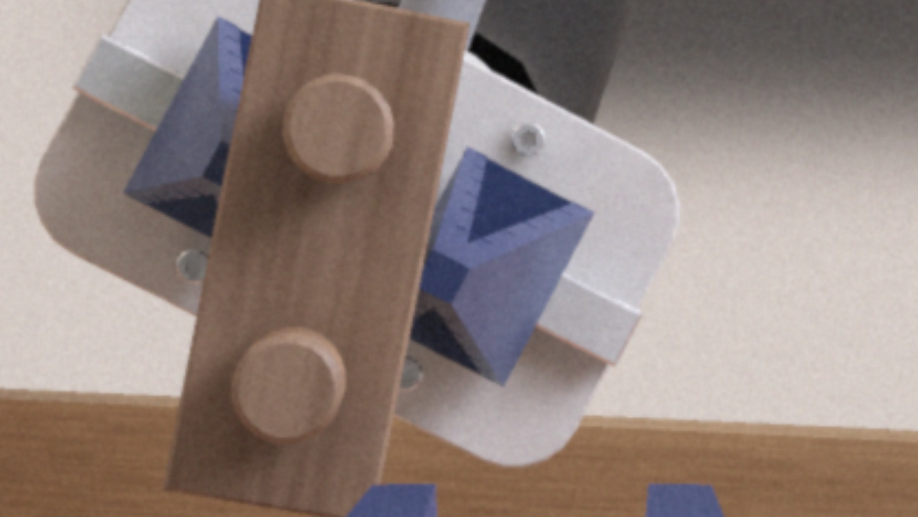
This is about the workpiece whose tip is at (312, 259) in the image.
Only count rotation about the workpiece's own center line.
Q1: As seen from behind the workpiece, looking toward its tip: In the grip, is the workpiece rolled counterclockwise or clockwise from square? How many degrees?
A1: clockwise, 17°
